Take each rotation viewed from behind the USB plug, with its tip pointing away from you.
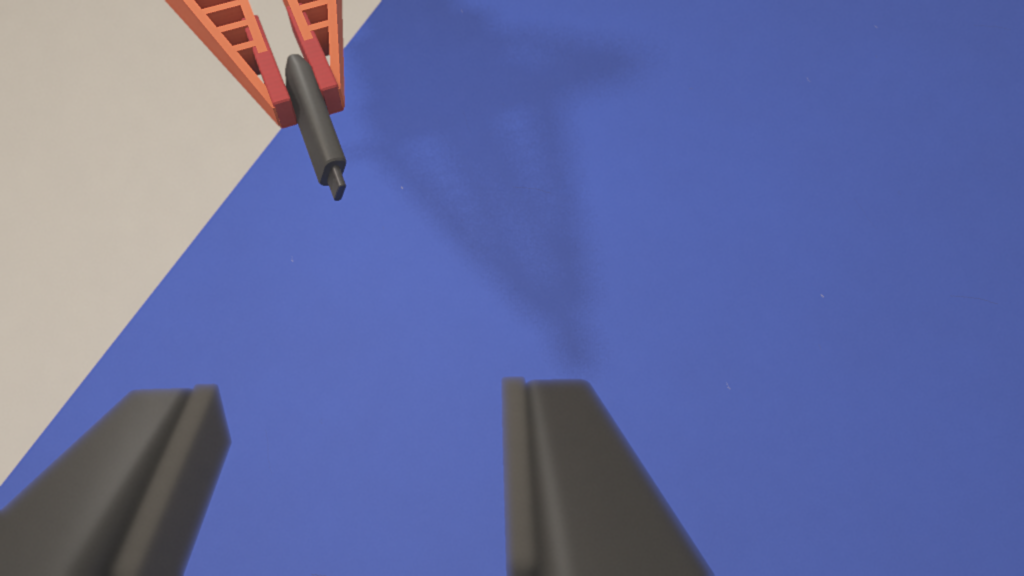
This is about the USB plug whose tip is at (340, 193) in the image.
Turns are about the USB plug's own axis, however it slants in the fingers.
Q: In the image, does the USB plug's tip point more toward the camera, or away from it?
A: toward
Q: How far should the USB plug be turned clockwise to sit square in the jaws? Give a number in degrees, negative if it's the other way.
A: +19.0
